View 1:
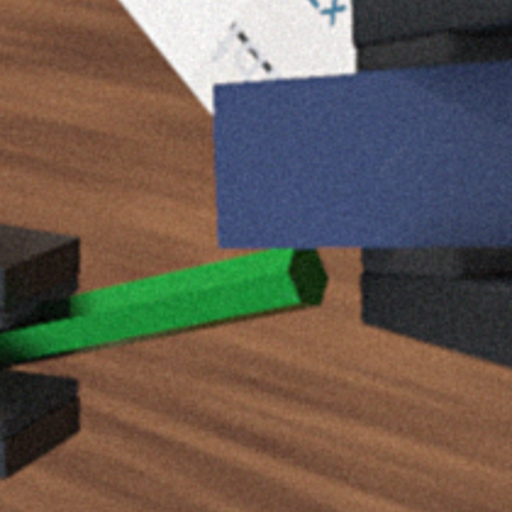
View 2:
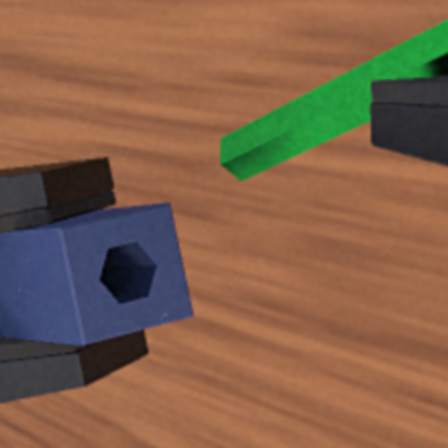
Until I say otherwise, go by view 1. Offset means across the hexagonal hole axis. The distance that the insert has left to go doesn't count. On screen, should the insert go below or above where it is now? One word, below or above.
above

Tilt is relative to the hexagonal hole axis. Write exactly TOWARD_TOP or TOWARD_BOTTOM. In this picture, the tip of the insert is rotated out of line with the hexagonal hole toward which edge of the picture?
TOWARD_TOP

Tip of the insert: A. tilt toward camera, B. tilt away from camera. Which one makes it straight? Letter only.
B

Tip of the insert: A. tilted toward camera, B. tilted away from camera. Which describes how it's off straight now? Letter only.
A

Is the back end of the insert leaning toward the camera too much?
No

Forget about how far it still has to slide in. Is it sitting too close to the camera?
No
